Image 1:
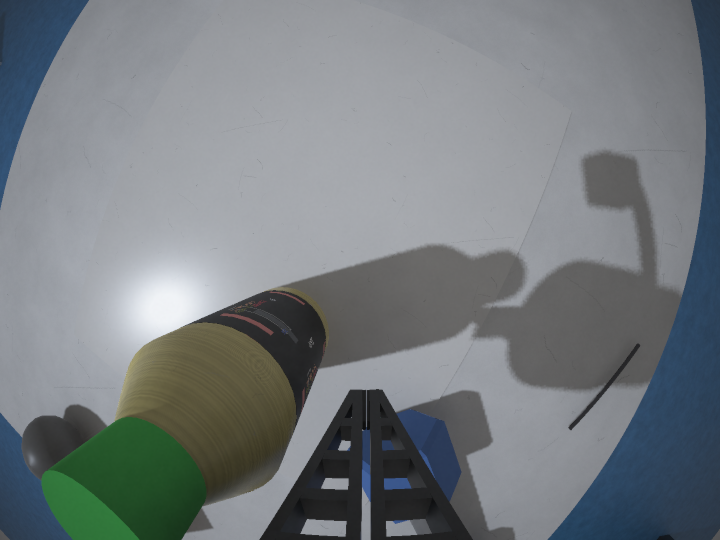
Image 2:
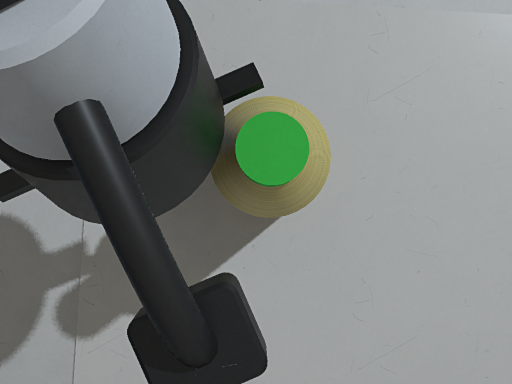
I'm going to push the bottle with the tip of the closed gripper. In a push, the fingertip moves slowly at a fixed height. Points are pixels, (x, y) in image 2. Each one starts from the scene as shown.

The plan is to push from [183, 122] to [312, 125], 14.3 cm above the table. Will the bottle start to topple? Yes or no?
Yes

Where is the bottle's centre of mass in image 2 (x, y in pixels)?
[268, 162]

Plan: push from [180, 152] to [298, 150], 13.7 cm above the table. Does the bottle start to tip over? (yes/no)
yes
